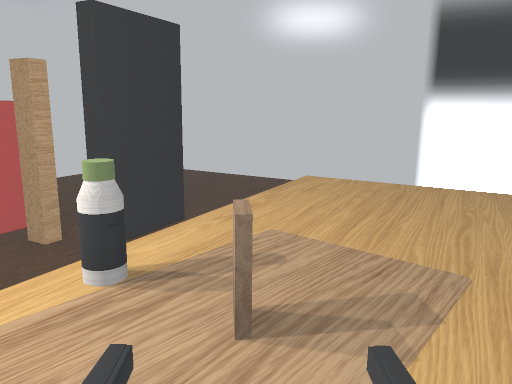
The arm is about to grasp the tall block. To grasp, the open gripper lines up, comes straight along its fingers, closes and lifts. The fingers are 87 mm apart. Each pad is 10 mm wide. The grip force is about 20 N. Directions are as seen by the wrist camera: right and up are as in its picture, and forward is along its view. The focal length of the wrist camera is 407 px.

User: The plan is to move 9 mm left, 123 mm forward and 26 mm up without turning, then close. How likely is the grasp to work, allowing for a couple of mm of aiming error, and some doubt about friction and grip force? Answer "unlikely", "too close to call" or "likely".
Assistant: unlikely

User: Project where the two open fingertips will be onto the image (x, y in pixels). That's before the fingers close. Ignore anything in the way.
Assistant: [174, 243] and [303, 244]

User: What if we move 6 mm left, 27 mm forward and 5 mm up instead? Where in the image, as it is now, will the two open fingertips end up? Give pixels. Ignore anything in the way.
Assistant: [138, 320] and [336, 322]

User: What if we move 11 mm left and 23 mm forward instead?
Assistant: [123, 334] and [326, 335]

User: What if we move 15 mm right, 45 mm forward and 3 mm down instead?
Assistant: [192, 325] and [372, 326]

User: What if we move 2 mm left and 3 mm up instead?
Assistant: [129, 348] and [362, 350]
